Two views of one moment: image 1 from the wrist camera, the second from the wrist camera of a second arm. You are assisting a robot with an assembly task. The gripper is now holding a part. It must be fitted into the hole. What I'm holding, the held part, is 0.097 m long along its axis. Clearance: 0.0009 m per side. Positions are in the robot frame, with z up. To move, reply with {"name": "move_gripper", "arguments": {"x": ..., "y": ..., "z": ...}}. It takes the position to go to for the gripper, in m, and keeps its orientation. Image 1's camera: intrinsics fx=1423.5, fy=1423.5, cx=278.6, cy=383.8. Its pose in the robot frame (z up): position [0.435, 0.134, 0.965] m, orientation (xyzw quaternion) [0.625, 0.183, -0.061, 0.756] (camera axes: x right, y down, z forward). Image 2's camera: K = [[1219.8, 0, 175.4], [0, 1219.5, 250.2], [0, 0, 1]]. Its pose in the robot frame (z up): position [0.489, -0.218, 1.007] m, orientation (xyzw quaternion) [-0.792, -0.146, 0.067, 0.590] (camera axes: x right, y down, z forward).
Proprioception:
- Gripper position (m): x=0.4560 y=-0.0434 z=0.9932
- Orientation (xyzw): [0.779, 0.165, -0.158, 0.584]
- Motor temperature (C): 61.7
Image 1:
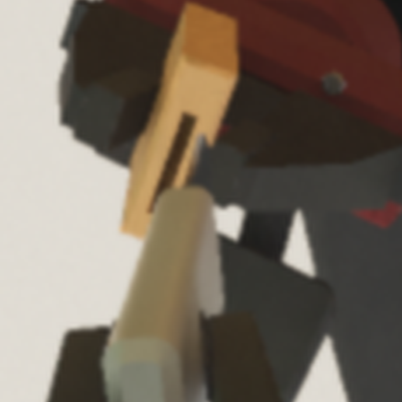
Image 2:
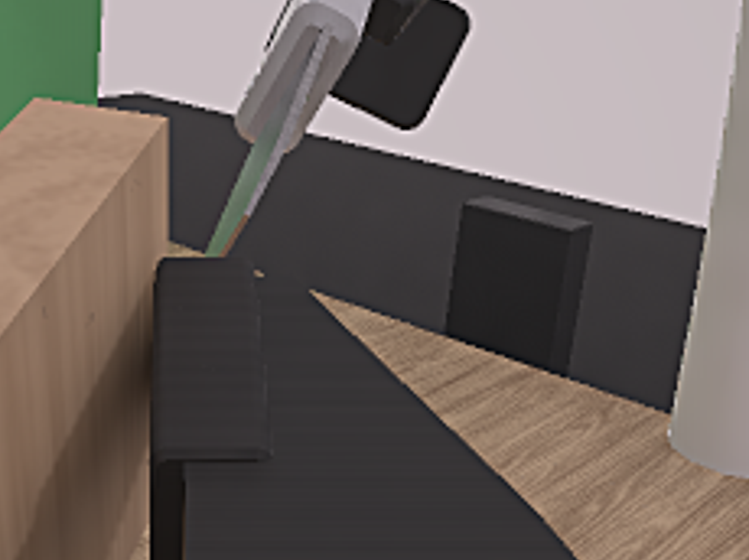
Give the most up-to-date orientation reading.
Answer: [0.779, 0.165, -0.158, 0.584]
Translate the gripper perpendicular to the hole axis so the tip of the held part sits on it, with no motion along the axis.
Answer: {"name": "move_gripper", "arguments": {"x": 0.4507, "y": -0.0449, "z": 0.9987}}
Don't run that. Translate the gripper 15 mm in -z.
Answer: {"name": "move_gripper", "arguments": {"x": 0.4560, "y": -0.0434, "z": 0.9782}}
